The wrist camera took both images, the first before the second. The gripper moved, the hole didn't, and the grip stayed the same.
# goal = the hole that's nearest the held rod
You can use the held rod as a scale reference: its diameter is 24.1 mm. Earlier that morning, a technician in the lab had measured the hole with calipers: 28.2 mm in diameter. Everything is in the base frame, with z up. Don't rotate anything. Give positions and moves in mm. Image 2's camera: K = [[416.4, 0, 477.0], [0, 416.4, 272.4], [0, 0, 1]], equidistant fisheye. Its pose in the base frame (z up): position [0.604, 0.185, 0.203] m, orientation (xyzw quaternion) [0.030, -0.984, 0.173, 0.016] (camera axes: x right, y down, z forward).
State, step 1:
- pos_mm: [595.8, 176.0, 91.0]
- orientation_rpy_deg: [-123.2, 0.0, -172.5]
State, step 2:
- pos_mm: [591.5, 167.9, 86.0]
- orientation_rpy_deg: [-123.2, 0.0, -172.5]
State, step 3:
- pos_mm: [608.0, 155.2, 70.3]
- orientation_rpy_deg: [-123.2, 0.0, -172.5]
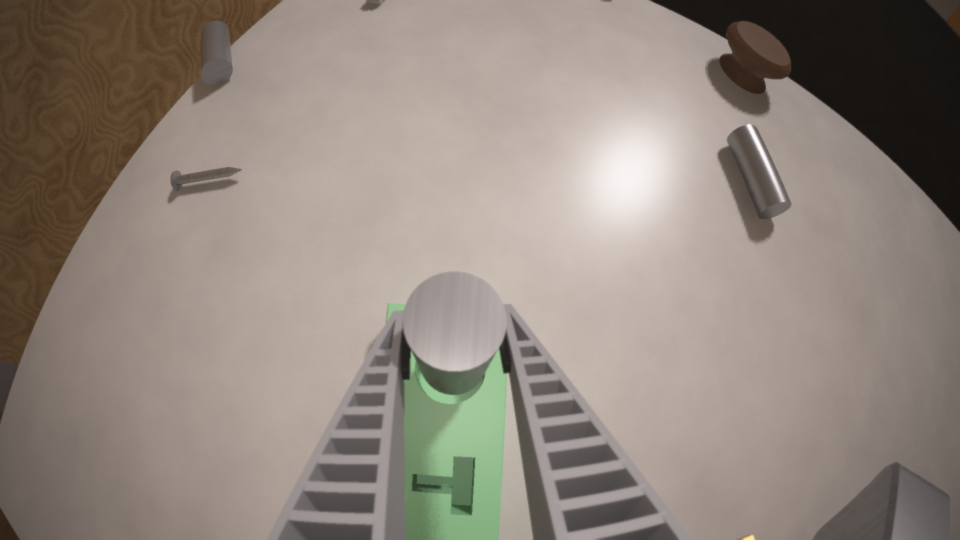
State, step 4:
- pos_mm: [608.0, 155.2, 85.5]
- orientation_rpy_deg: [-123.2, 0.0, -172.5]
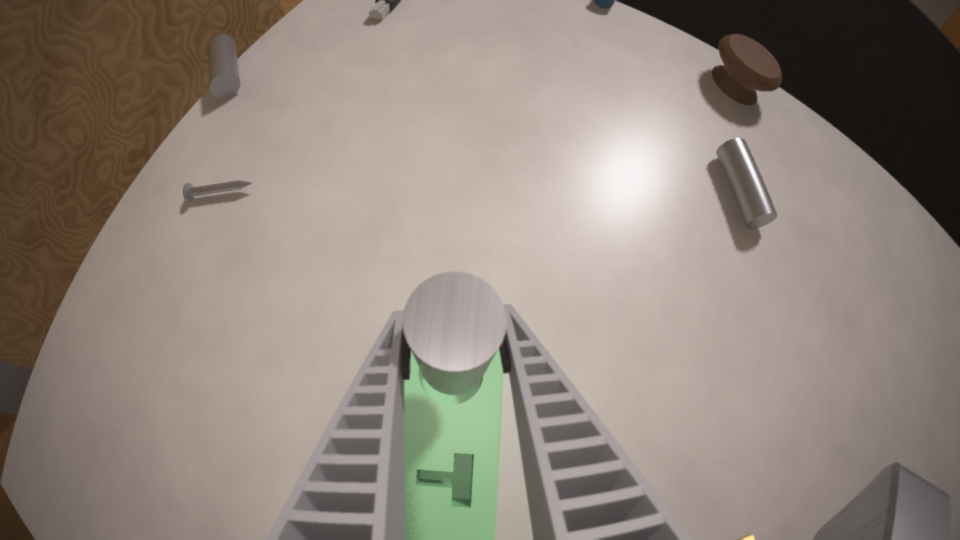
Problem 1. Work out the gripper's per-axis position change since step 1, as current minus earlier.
[12.2, -20.8, -5.5]

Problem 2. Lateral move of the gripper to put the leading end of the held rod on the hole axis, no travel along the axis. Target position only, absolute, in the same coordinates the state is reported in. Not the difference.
[609.4, 155.9, 85.5]
